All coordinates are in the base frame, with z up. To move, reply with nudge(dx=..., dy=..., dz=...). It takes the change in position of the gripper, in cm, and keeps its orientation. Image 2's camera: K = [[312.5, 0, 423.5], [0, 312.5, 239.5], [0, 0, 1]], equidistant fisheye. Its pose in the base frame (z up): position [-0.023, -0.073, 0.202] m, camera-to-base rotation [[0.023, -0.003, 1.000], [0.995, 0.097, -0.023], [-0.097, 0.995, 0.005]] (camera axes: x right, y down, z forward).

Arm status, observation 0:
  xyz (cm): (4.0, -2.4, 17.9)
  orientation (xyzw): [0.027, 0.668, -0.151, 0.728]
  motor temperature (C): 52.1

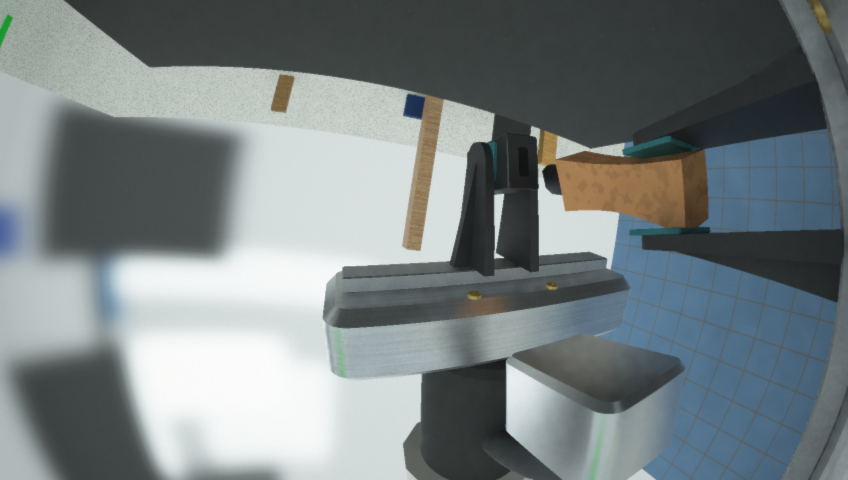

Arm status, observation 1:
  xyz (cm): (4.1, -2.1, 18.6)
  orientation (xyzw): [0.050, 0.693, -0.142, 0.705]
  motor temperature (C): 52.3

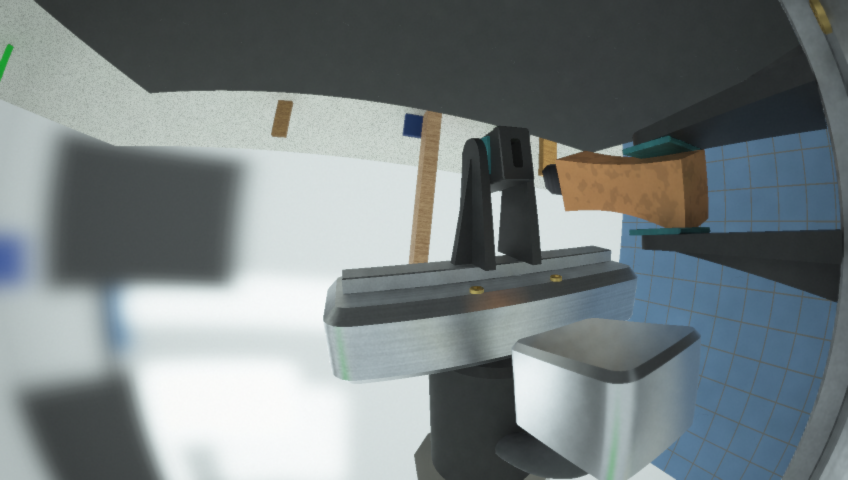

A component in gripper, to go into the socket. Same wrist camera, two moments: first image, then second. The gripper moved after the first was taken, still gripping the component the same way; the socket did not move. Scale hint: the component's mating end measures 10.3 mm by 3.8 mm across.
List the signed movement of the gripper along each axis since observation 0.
(0.1, 0.3, 0.7)
